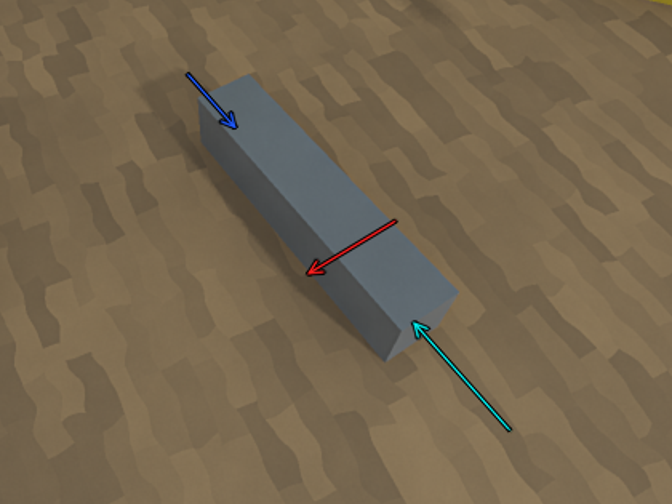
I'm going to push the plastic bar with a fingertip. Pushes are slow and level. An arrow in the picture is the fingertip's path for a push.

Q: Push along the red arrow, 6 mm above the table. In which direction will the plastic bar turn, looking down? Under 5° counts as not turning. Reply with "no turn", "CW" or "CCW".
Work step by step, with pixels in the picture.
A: The push goes from (395, 221) to (309, 273).
In the picture, it goes mostly left.
The center of mass is at (310, 206). Projected to the push's height, it's at (308, 218).
The push's line passes below the center of mass.
Pushing left, below the center of mass, turns it clockwise.
Answer: CW
